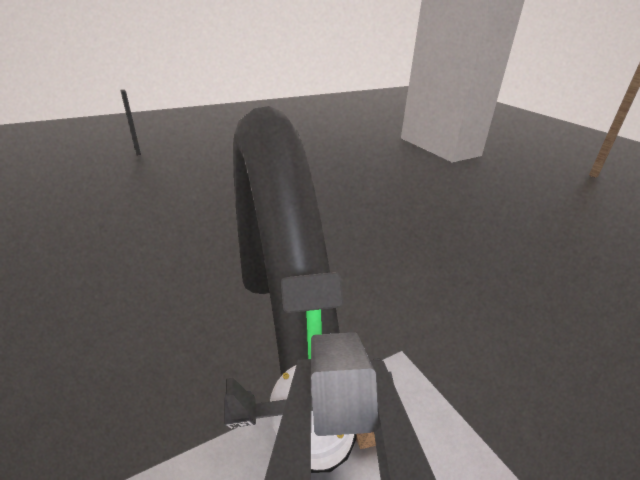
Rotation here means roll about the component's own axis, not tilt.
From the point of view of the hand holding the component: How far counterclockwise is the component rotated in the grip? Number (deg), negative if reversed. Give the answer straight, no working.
4
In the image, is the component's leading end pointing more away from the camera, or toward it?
away
